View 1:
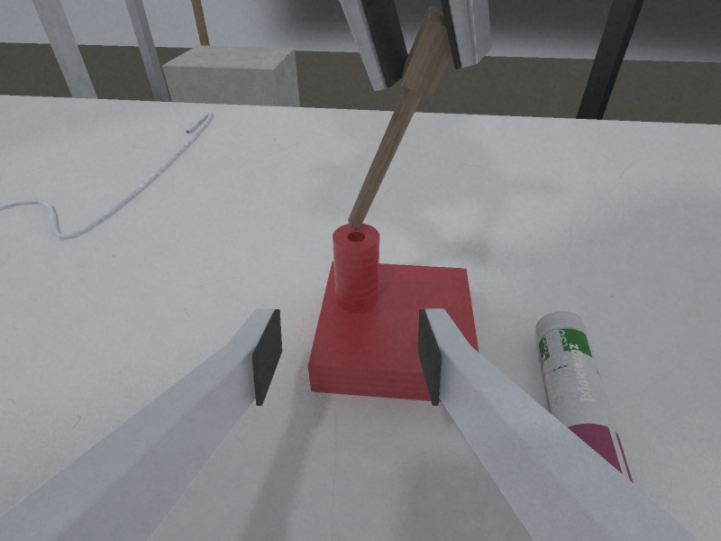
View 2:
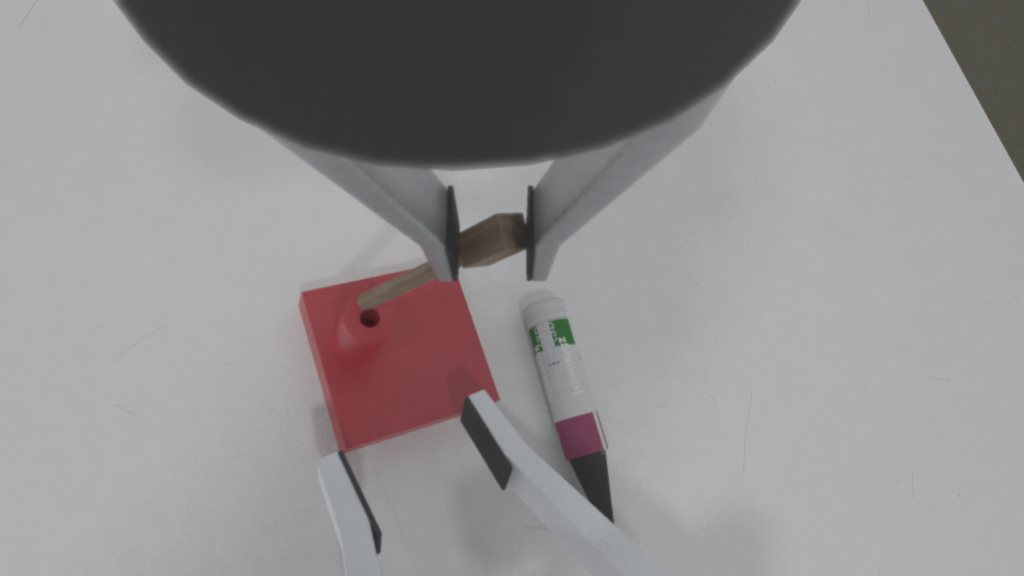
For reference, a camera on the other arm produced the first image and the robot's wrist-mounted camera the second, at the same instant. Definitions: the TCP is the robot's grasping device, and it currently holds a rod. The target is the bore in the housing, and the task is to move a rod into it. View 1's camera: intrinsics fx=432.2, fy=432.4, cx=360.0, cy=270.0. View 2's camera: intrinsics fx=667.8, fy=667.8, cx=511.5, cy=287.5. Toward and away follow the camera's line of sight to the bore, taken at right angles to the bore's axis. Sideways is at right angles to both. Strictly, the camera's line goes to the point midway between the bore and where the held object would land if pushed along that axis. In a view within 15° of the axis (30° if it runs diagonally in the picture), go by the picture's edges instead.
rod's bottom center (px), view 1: (354, 223)
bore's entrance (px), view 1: (356, 235)
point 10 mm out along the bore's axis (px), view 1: (355, 212)
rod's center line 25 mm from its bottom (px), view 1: (378, 170)
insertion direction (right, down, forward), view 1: [0.00, 0.77, 0.64]
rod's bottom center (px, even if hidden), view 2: (363, 302)
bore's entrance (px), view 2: (370, 317)
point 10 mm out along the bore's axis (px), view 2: (375, 307)
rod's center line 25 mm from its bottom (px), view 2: (406, 281)
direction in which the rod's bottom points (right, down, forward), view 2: [-0.67, 0.26, 0.70]
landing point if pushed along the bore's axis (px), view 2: (362, 304)
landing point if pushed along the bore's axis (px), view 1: (354, 228)

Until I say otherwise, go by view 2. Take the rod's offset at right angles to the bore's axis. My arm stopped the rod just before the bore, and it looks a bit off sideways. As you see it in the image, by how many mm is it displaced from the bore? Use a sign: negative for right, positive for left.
+3.9 mm

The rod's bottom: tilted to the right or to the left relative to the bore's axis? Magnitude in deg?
left, 20.4 degrees

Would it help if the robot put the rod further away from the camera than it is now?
No

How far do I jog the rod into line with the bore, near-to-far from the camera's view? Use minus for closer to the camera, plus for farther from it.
-2.8 mm
